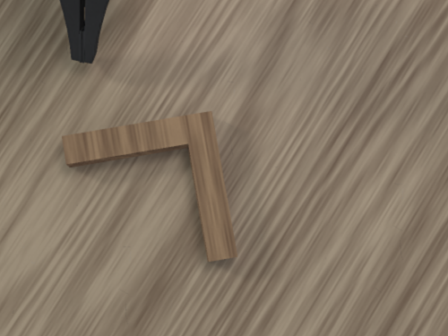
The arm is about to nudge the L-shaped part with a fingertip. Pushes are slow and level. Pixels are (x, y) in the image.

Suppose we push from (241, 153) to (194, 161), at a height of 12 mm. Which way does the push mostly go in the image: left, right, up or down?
left

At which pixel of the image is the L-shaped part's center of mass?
(171, 166)

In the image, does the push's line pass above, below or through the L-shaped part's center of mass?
Through it

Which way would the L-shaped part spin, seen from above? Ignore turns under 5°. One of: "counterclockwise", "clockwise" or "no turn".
no turn
